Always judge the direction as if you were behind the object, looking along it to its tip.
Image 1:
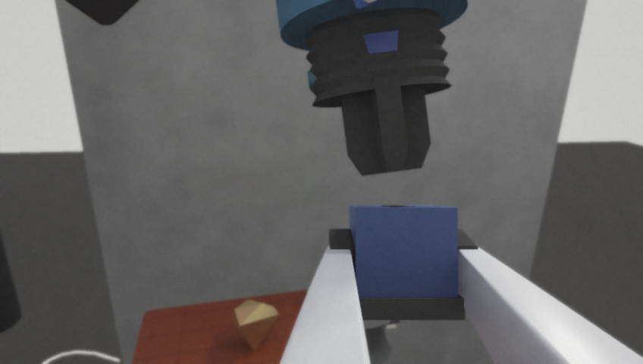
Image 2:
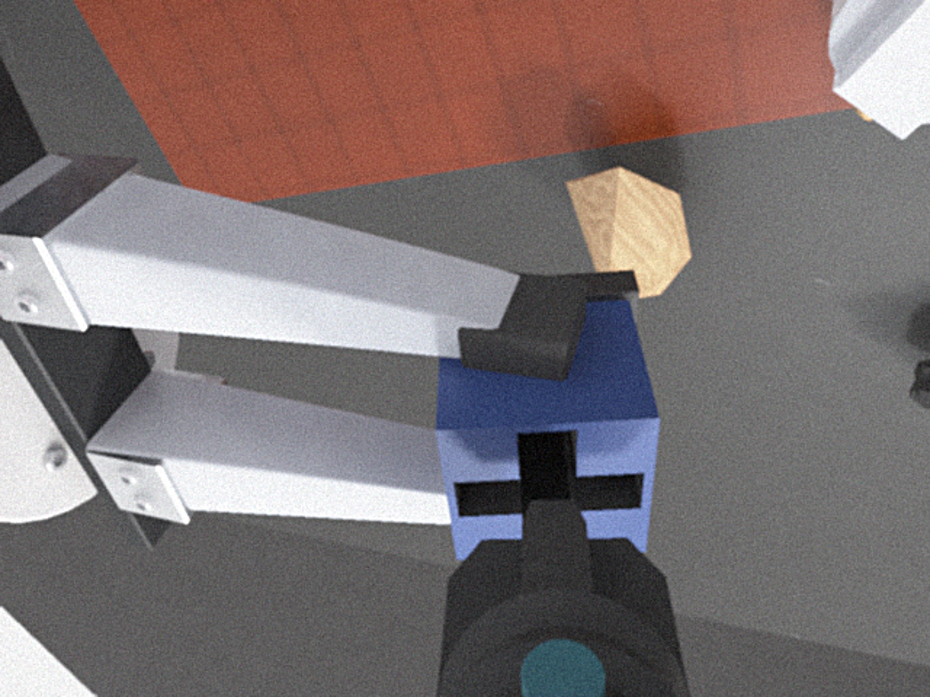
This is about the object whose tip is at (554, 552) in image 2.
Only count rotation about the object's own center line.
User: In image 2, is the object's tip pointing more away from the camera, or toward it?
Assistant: Away
